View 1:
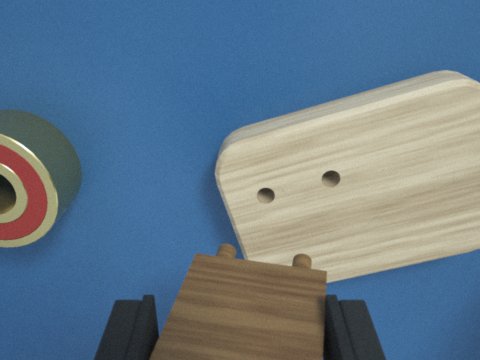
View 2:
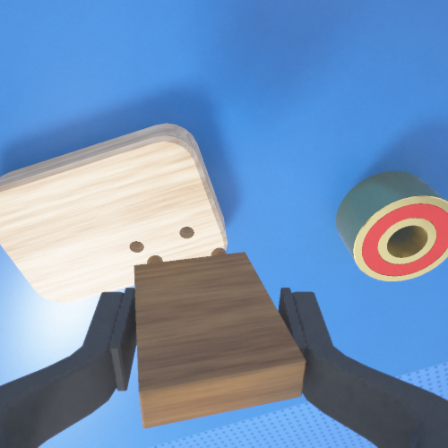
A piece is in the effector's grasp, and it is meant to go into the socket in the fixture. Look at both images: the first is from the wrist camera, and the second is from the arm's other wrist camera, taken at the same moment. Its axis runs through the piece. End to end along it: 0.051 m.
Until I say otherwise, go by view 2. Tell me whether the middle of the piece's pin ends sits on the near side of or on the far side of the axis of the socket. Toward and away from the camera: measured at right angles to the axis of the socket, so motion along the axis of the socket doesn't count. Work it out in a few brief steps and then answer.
View 2: tip at (187, 257), socket at (161, 239)
View 1: tip at (264, 254), socket at (297, 187)
Let g be the gap along the axis, d the offset away from view 2's camera, and s the offset to the right in view 2
s ≈ 9.4 mm
In view 2 it looks 4.7 mm out along the axis: 0.61 g + 0.79 d - 0.04 s = 4.7
In view 1 it looks 16.5 mm out along the axis: 0.45 g - 0.85 d - 0.27 s = 16.5
Solving: g = 22.1 mm, d = -10.7 mm
=> near side
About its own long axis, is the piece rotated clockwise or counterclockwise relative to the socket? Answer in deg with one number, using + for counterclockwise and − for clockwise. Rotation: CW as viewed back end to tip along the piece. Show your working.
Across its tip, its midline runs from (147, 261) to (225, 252)
Matched to the socket, that would run from (150, 272) to (223, 242)
So it's rolled about 18° clockwise
=> -18
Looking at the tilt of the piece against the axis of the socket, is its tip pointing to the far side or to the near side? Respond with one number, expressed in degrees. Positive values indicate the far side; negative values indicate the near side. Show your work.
Tip at (187, 257)
50 mm back along its center line: (224, 391)
If it were straight, that would be at (185, 414)
The difference has a component of 19.2 px to the near side
At about 2.9 px/mm, that's 19.2 / 2.9 = 6.6 mm
Its back end leans asin(6.6 / 50) = 8° that way, so its tip points to the far side
=> 8
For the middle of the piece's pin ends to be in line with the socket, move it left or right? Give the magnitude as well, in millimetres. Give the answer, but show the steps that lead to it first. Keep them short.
Tip at (187, 257), socket at (161, 239)
Gap along the axis ≈ 22.3 mm
Pushed straight in, it lands at (187, 218)
Its miss has a component of 24.5 px right
Scale that way ≈ 2.61 px/mm
Offset = 24.5 / 2.61 = 9.4 mm
=> 9.4 mm left
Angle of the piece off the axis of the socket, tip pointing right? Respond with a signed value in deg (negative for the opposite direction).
-9
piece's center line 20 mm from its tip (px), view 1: (251, 310)
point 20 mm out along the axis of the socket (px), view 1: (303, 220)
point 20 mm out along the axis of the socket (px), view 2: (157, 275)
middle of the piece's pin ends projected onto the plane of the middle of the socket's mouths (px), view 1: (263, 213)
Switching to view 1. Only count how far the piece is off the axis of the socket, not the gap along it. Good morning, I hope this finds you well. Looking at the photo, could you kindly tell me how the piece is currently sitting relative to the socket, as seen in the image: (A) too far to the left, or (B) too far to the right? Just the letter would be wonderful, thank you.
A
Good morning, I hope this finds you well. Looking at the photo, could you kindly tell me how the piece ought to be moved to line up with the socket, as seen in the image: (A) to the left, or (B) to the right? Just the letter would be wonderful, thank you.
B
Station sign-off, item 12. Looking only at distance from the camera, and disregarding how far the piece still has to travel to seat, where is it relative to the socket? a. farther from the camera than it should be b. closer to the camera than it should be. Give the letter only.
a
